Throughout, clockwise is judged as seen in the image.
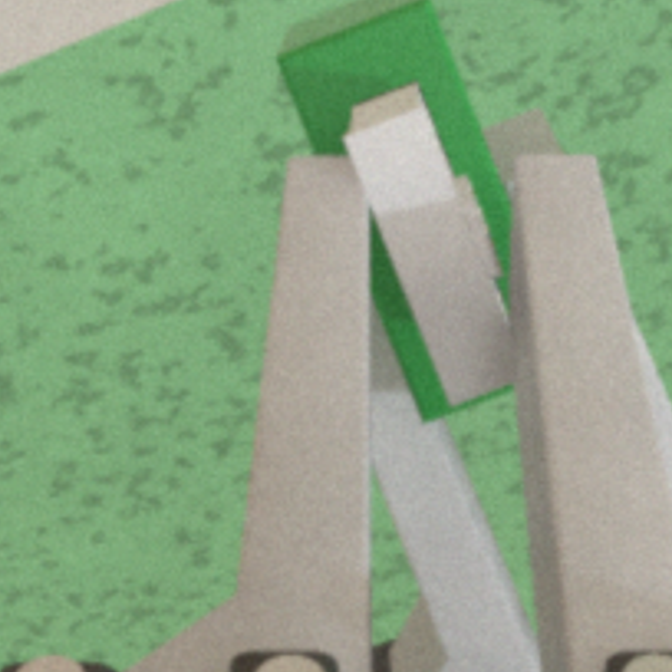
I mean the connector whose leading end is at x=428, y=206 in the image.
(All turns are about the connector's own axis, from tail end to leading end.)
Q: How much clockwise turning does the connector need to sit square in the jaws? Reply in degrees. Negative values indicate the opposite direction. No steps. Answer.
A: +21

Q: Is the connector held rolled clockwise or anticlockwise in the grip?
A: anticlockwise
